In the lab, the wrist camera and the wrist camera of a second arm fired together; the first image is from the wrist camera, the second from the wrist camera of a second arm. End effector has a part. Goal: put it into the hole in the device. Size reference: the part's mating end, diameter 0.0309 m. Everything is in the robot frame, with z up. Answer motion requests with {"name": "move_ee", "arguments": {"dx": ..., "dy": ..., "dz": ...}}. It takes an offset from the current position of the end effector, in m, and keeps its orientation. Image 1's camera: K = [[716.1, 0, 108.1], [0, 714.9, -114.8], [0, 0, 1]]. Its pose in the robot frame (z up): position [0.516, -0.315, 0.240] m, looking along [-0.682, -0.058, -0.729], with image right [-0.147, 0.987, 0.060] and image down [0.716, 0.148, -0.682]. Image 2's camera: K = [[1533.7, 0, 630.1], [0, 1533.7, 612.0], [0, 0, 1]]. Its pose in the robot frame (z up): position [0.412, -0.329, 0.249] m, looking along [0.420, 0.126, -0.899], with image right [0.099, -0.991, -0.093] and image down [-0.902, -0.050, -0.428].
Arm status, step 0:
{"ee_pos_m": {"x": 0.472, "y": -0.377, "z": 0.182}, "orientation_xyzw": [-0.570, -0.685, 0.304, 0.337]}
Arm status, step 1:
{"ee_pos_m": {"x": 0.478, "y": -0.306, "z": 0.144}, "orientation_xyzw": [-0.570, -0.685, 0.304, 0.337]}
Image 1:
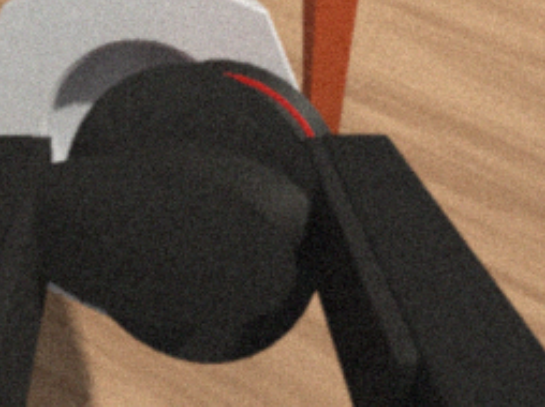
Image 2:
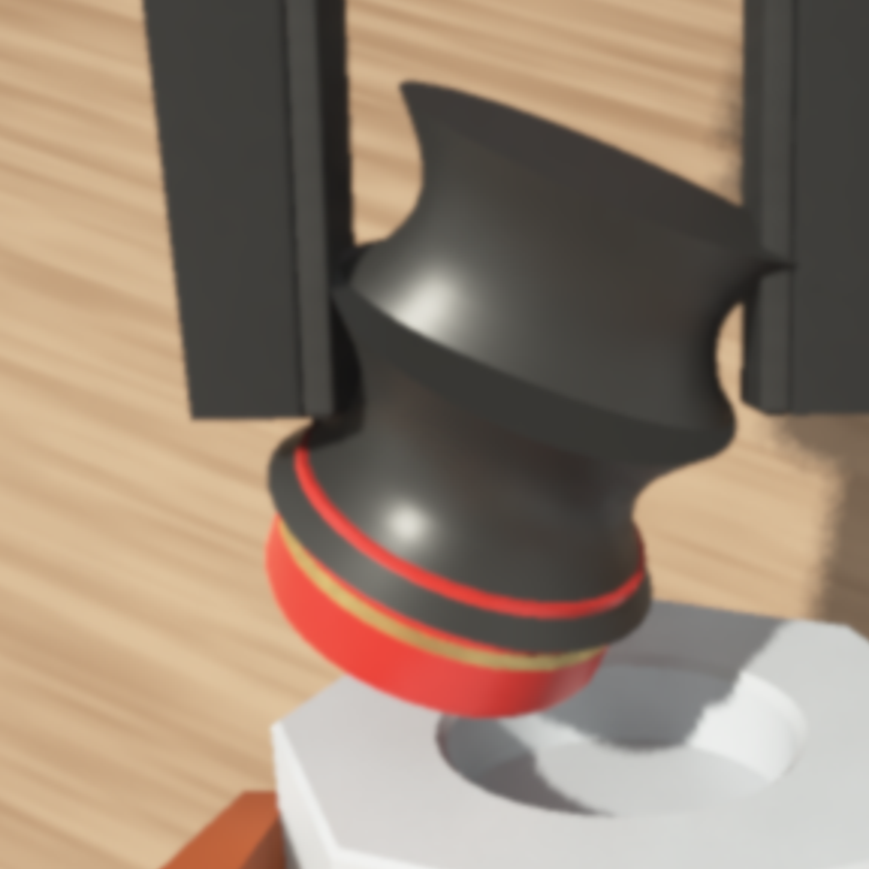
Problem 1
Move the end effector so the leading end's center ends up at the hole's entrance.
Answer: {"name": "move_ee", "arguments": {"dx": -0.007, "dy": -0.017, "dz": -0.009}}
